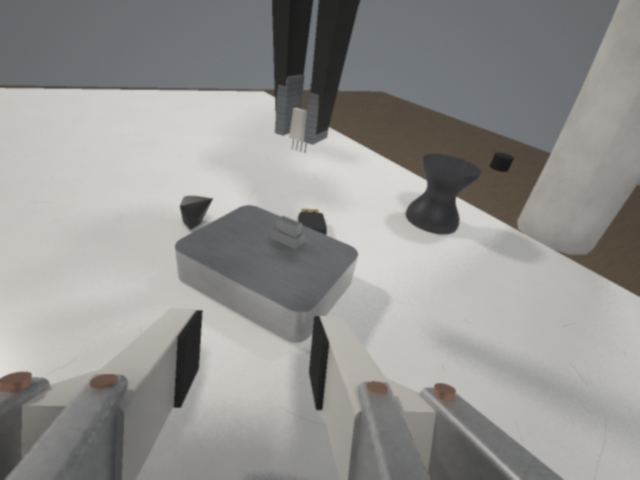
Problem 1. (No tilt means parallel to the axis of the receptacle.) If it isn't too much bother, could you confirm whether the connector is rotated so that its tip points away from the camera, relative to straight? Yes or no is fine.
No
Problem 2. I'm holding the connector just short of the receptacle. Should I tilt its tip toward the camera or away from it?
Away from the camera.
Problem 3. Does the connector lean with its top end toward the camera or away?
away
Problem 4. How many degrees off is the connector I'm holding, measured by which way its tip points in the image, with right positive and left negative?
-3°
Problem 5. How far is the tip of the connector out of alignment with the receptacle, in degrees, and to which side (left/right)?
3 degrees, left
